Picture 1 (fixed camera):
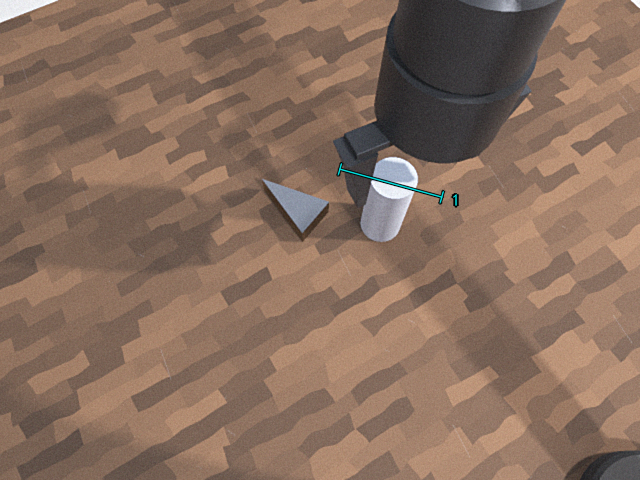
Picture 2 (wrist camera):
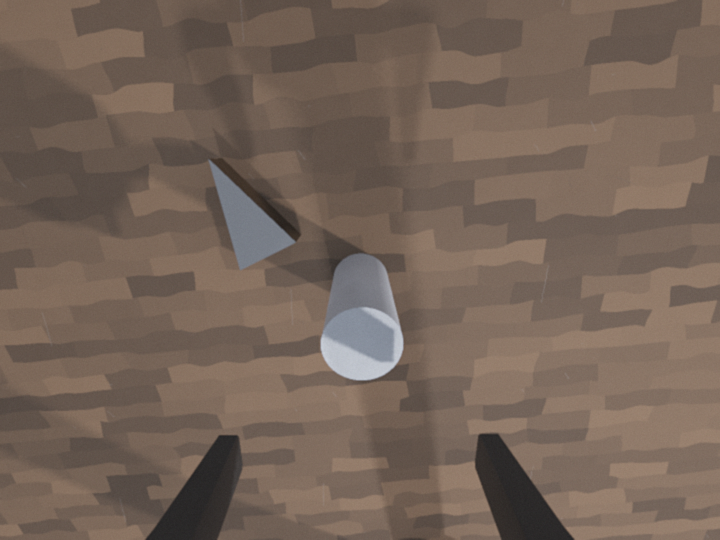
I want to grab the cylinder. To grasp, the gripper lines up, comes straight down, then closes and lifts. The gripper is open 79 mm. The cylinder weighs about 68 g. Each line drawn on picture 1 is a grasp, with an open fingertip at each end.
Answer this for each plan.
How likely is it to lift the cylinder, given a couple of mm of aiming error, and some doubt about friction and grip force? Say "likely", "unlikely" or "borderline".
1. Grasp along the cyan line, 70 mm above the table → likely
